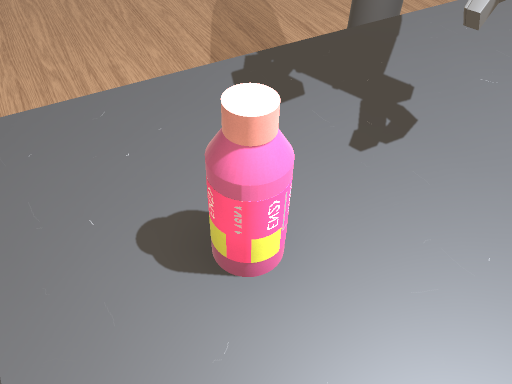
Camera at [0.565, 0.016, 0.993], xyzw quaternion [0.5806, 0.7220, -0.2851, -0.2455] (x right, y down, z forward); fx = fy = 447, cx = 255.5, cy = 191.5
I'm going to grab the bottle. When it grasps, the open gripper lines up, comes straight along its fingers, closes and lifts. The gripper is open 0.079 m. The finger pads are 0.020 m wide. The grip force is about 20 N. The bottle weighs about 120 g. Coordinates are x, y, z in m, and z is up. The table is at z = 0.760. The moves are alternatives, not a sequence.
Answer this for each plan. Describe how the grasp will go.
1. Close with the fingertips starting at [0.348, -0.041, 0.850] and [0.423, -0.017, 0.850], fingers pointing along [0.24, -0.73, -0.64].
It's held firmly, and lifts cleanly.
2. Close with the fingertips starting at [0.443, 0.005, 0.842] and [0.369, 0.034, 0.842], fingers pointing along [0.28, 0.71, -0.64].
It's held firmly, and lifts cleanly.
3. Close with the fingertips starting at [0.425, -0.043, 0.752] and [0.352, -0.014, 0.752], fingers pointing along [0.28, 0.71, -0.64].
A finger hits the table on the way in.
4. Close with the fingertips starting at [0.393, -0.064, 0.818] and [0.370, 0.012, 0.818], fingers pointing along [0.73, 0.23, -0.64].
It's held firmly, and lifts cleanly.
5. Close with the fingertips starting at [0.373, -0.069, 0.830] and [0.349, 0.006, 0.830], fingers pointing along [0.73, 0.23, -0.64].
The fingers miss it, and close on air.
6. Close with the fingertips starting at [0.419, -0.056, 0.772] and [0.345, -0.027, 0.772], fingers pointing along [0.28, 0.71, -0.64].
It slips out as the fingers close.
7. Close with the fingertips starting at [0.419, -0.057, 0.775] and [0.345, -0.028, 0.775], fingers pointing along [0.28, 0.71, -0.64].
It slips out as the fingers close.
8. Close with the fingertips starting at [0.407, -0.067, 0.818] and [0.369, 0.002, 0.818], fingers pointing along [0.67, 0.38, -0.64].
It's held firmly, and lifts cleanly.
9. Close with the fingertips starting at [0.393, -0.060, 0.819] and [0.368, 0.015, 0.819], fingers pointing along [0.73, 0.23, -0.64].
It's held firmly, and lifts cleanly.
